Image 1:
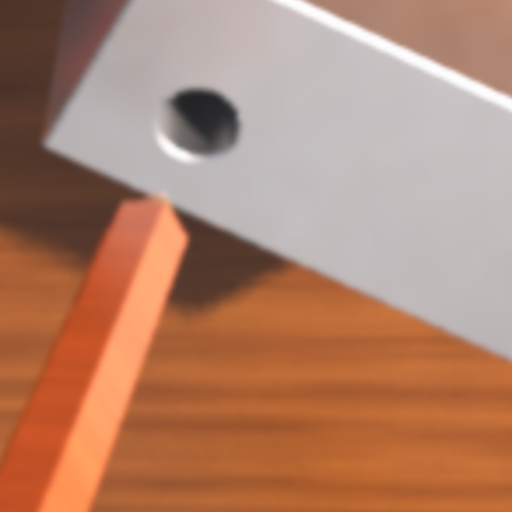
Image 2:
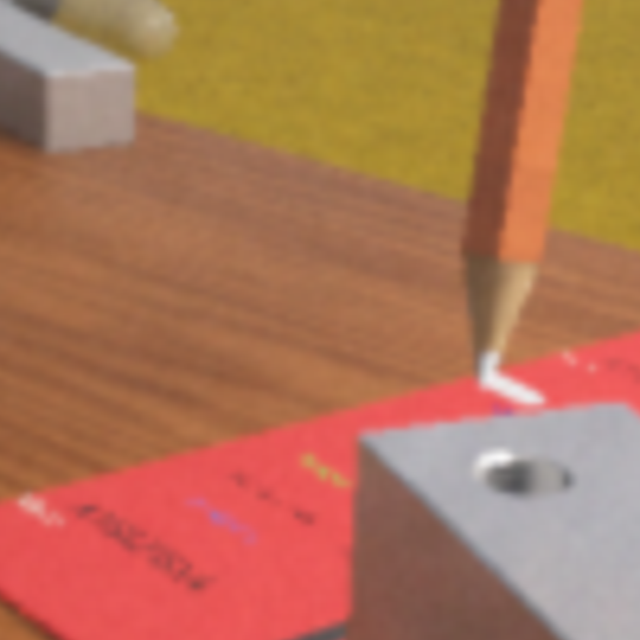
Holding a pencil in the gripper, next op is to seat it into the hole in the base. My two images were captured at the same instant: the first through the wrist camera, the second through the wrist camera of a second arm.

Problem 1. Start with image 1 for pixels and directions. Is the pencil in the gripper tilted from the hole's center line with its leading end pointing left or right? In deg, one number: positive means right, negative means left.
6
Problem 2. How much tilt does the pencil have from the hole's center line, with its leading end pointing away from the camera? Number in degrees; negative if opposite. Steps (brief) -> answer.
If it were straight, the pencil would be seen about 36° from end-on
It's seen about 22° from end-on
Its tail end leans 36 - 22 = 14° towards the camera, so its leading end points away from the camera
Answer: 14
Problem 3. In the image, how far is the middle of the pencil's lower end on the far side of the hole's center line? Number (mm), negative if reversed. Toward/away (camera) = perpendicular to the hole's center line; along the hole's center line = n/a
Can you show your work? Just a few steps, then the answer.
Image 1: leading end at (162, 195), hole at (198, 124)
Image 2: leading end at (480, 384), hole at (523, 475)
Let g be the gap along the axis, d the offset away from image 1's camera, and s the offset to the right in image 1
s ≈ -3.5 mm
In image 1 it looks 8.1 mm out along the axis: 0.56 g + 0.83 d + 0.01 s = 8.1
In image 2 it looks 8.3 mm out along the axis: 0.91 g - 0.33 d - 0.25 s = 8.3
Solving: g = 9.4 mm, d = 3.5 mm
Answer: 3.5
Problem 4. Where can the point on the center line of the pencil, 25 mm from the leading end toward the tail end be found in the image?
(126, 280)
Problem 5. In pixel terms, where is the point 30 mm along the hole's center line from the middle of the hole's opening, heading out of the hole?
(188, 288)
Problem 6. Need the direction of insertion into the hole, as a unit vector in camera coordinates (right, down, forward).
[0.17, -0.48, 0.86]
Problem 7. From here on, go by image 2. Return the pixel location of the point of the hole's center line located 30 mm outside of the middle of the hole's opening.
(550, 180)
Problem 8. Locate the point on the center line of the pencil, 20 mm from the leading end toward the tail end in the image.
(513, 176)
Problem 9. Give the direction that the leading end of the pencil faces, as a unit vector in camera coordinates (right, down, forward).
[-0.16, 0.97, 0.20]
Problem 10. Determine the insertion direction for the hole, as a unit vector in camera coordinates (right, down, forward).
[-0.09, 0.89, 0.46]
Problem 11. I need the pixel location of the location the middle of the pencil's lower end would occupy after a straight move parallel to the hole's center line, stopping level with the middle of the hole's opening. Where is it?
(473, 473)
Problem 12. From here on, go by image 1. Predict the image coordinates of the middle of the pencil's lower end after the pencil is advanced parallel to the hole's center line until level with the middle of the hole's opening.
(166, 147)
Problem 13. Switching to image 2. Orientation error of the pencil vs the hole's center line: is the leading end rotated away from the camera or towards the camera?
Towards
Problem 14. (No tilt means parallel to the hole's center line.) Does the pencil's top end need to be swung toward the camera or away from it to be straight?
The top end needs to be swung toward the camera.
